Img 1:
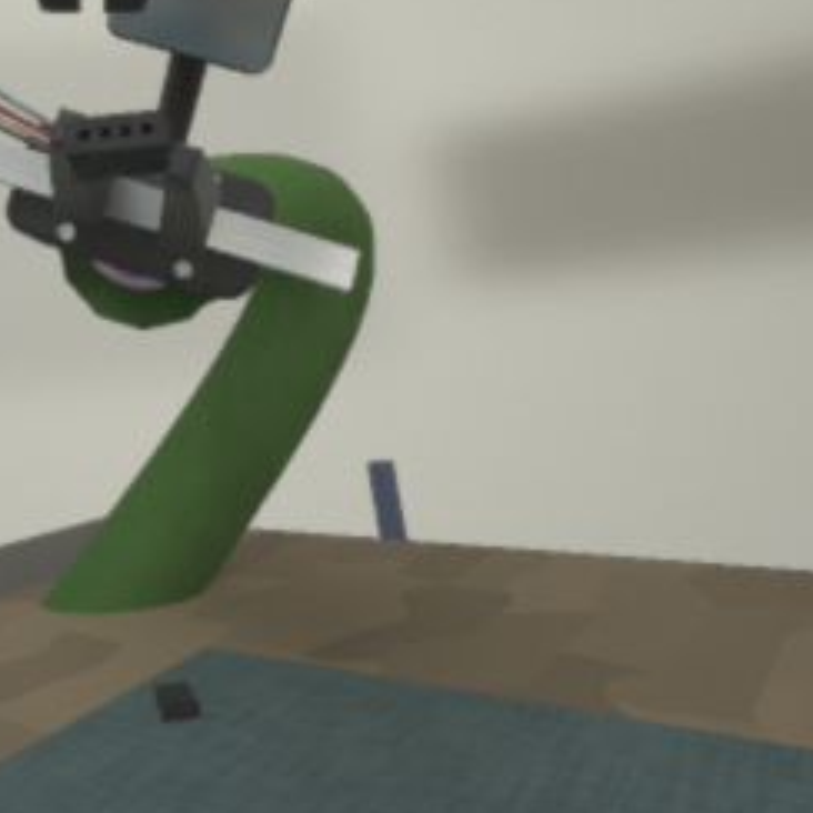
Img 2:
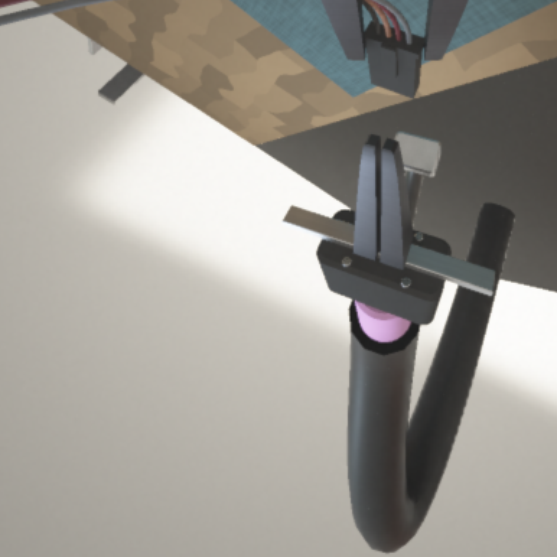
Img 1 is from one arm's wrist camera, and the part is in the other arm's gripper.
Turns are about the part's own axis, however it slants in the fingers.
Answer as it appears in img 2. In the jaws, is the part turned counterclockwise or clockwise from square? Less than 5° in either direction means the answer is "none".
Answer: Clockwise

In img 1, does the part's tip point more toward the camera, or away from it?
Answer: Toward

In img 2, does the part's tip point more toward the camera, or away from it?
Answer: Away

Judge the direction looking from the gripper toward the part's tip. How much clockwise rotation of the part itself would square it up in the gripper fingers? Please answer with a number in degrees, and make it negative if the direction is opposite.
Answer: -23
